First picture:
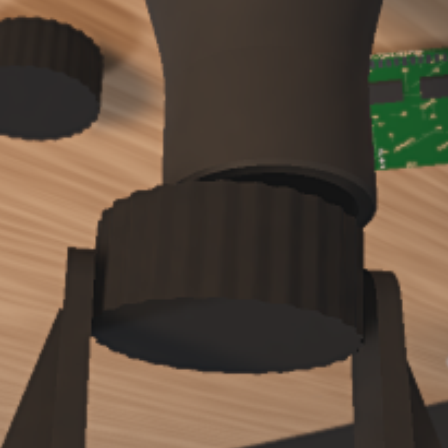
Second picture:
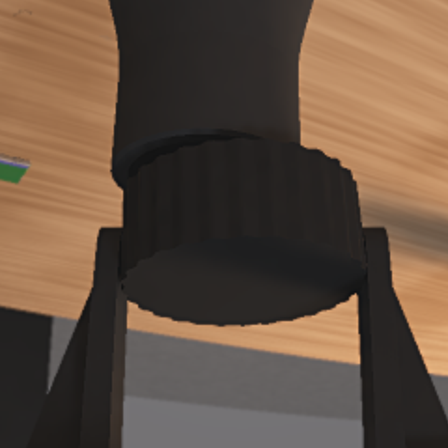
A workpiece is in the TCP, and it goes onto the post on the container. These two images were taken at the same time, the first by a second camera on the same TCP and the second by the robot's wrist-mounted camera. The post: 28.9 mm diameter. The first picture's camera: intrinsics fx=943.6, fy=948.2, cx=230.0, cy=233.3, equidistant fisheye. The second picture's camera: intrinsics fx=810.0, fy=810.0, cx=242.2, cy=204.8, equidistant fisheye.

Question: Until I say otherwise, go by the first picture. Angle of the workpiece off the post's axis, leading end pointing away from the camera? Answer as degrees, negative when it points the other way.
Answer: -2
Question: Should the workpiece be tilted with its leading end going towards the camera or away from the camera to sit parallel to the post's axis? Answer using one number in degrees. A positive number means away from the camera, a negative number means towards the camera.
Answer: 2
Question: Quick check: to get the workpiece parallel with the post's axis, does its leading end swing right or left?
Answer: left
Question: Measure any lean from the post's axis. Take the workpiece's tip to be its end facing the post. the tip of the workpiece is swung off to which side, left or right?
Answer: right
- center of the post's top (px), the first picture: (269, 214)
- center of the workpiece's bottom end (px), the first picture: (230, 237)
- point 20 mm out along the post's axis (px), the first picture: (272, 360)
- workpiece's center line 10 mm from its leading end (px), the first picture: (226, 310)
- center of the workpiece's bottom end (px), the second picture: (240, 199)
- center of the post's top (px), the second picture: (206, 179)
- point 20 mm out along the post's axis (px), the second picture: (203, 306)
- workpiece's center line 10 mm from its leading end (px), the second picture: (243, 261)
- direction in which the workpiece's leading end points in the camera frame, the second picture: [-0.04, -0.89, 0.45]
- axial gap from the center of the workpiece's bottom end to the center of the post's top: 4 mm
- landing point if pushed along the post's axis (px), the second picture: (240, 178)
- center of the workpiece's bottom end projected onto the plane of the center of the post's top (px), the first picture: (230, 212)
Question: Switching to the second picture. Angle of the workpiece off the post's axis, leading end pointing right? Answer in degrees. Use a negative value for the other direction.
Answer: -2
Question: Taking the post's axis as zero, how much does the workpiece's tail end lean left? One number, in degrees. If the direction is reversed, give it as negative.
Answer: -2
